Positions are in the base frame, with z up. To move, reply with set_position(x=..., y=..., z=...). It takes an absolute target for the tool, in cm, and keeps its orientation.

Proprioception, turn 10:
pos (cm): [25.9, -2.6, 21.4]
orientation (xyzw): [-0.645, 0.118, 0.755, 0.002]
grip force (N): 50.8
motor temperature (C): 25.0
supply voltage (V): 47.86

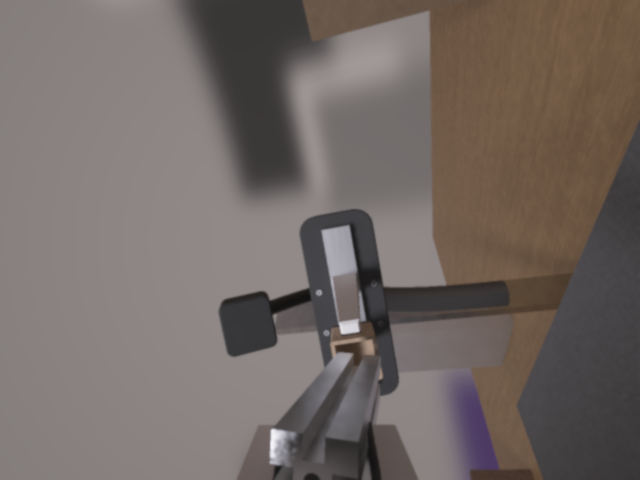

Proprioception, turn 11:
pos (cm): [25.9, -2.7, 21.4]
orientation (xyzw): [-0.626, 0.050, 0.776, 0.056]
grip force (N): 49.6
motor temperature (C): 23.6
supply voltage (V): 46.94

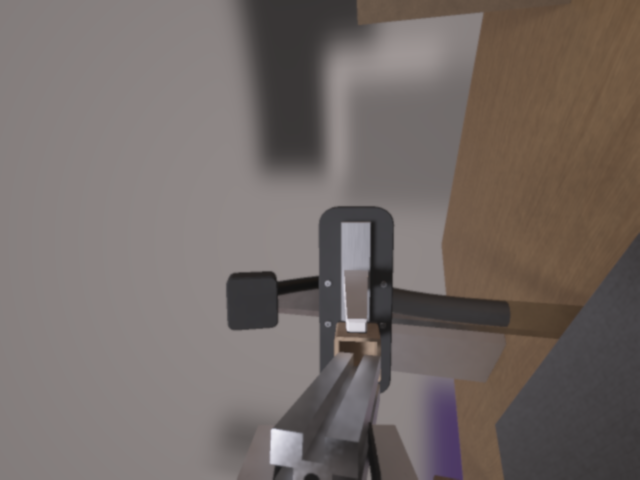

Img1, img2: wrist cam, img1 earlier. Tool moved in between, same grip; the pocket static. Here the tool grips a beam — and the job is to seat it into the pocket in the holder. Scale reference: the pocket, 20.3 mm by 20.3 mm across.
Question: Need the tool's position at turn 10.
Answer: [25.9, -2.6, 21.4]
